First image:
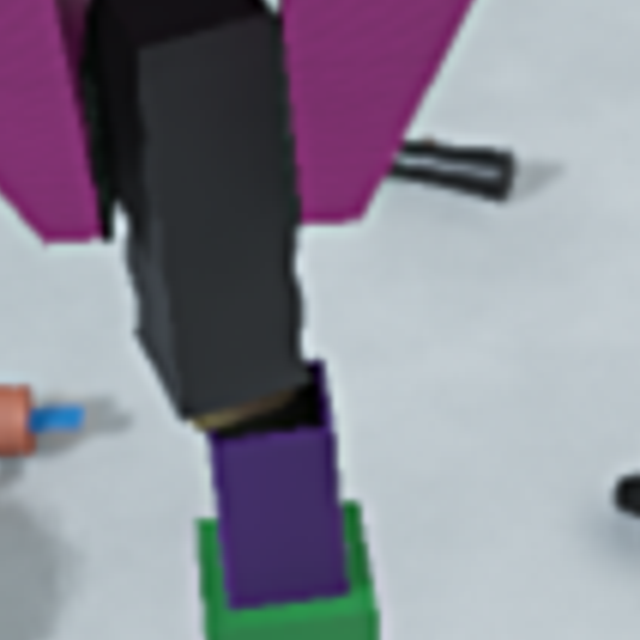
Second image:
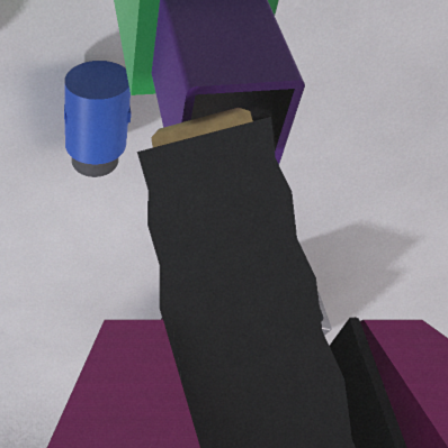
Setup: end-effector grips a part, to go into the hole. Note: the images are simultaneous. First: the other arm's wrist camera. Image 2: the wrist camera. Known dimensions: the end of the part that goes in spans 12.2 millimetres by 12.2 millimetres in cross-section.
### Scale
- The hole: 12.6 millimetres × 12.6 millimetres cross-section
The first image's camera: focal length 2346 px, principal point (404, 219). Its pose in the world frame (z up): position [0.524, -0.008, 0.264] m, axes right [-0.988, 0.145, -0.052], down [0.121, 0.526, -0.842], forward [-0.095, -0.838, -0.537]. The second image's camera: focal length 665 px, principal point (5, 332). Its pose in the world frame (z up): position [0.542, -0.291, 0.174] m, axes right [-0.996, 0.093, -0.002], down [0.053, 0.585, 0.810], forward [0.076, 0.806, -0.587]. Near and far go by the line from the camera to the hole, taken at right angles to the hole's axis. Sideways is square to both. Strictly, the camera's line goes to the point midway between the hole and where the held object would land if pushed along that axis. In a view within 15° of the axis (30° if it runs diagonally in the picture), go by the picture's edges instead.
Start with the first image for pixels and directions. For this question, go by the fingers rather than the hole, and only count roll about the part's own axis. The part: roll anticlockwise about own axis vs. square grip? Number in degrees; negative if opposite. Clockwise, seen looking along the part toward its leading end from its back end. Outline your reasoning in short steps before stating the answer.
Across its leading end, its midline runs from (185, 405) to (265, 379)
Square in the fingers, that would run from (182, 395) to (268, 390)
So it's rolled about 21° anticlockwise
Answer: +21
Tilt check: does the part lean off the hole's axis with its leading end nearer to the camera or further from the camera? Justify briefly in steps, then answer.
If it were straight, the part would be seen about 54° from end-on
It's seen about 46° from end-on
Its back end leans 54 - 46 = 8° nearer to the camera, so its leading end points further from the camera
Answer: Further
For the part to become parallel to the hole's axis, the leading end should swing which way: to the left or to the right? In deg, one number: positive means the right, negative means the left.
0
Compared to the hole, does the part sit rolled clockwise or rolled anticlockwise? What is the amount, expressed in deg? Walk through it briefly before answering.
Across its leading end, its midline runs from (185, 405) to (265, 379)
Matched to the hole, that would run from (182, 397) to (268, 387)
So it's rolled about 16° anticlockwise
Answer: Anticlockwise, 16°
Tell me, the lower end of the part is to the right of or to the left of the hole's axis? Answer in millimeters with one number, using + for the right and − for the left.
-4.8
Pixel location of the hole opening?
(267, 401)
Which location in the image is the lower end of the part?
(225, 392)
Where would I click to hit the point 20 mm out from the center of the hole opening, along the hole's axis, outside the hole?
(252, 258)
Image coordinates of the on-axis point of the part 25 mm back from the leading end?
(207, 229)
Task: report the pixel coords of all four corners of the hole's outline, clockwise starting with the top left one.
(211, 376), (315, 364), (325, 427), (217, 440)
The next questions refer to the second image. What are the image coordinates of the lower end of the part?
(202, 144)
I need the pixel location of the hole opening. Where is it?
(234, 132)
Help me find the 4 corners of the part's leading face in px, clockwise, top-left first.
(158, 128), (238, 107), (242, 159), (169, 177)
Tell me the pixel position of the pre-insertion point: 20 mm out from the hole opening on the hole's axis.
(268, 238)
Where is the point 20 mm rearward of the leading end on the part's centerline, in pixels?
(227, 267)
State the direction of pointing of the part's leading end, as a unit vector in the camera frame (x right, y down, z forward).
[-0.01, -0.88, 0.47]
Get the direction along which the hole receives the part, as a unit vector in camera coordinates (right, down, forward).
[0.00, -0.81, 0.59]
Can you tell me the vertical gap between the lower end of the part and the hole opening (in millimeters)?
2.0 mm
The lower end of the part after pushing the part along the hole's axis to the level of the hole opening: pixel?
(199, 134)
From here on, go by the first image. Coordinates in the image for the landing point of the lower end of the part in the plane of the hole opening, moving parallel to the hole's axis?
(227, 406)
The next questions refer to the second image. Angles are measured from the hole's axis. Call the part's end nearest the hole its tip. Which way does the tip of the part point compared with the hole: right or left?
Right
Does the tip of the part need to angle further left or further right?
Further left
